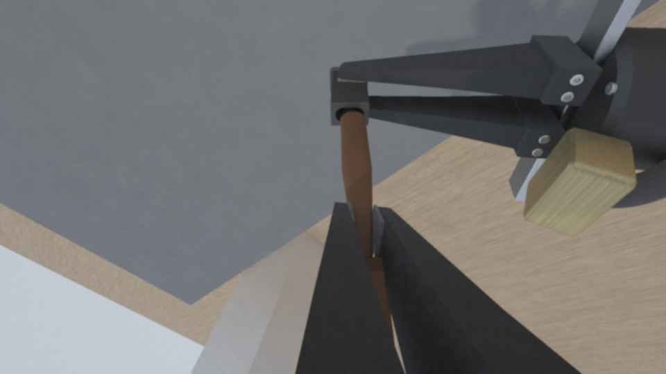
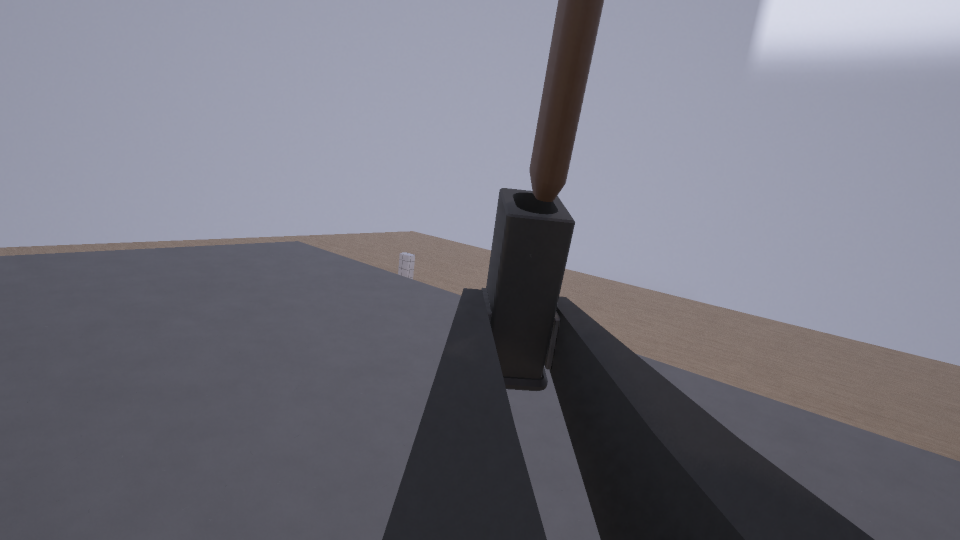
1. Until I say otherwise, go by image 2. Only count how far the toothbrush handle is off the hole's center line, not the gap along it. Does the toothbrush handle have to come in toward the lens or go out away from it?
out

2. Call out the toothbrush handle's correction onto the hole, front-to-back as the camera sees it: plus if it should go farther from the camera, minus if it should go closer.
+1.0 mm

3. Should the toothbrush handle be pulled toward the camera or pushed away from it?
pushed

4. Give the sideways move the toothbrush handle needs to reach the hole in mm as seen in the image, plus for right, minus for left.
-1.4 mm

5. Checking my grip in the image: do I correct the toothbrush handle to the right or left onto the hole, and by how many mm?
Left, 1.4 mm
